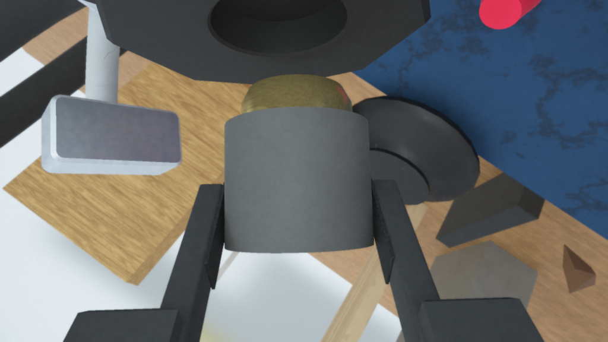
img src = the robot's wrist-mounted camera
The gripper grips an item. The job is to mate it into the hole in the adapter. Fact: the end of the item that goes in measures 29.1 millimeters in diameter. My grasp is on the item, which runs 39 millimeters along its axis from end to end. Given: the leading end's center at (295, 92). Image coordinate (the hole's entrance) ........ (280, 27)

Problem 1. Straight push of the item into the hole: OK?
Not yet. Move the item 2.9 mm left and 16.8 mm closer to the camera. Then guide it straight in.
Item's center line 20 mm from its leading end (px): (297, 167)
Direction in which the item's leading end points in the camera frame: [-0.03, -0.99, 0.12]
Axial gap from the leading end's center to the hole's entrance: 9.2 mm
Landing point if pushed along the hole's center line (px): (293, 58)
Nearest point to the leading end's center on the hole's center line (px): (282, 68)
